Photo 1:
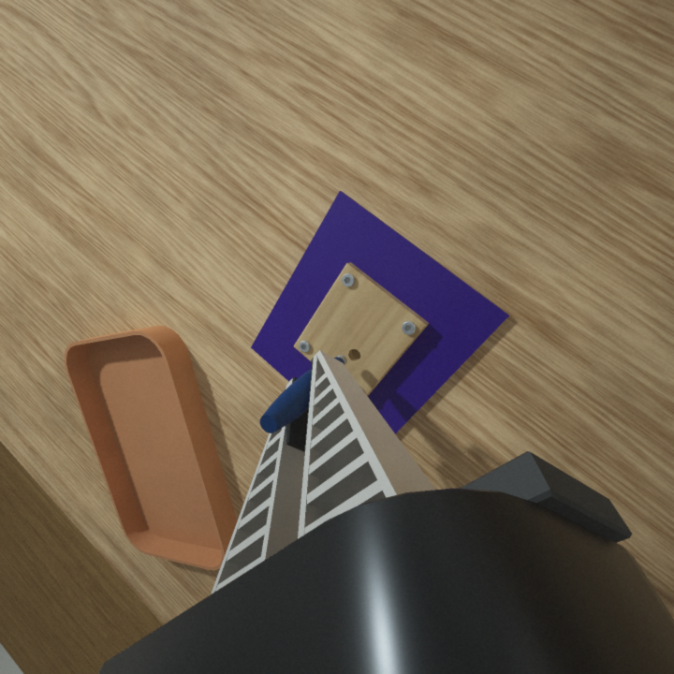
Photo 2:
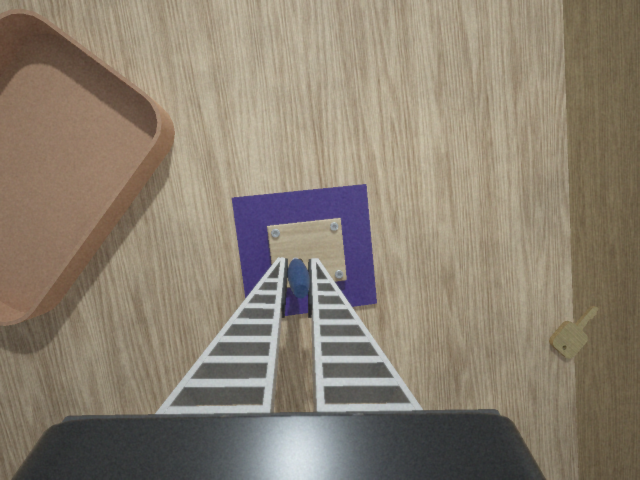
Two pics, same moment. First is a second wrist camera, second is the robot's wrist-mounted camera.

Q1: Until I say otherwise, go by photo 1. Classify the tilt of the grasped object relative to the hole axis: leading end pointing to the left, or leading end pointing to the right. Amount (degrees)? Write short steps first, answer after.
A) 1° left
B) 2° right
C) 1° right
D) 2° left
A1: Leading end at (341, 360)
50 mm back along its center line: (290, 404)
If it were straight, that would be at (285, 404)
The difference has a component of 5.4 px to the right
At about 2.6 px/mm, that's 5.4 / 2.6 = 2.1 mm
Its tail end leans asin(2.1 / 50) = 2° that way, so its leading end points to the left
Answer: D

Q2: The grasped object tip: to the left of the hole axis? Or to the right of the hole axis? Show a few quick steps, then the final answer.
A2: Leading end at (341, 360), hole at (354, 355)
Gap along the axis ≈ 8.2 mm
Pushed straight in, it lands at (348, 355)
Its miss has a component of 6.4 px to the left
Scale that way ≈ 1.93 px/mm
Offset = 6.4 / 1.93 = 3.3 mm
Answer: left
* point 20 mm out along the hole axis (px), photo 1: (338, 368)
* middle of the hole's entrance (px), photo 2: (298, 262)
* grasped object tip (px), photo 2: (295, 261)
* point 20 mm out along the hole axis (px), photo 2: (299, 268)
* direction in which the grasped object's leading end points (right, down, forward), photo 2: [-0.11, -0.11, 0.99]
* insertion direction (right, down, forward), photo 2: [-0.08, -0.08, 0.99]
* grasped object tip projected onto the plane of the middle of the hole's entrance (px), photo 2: (295, 259)
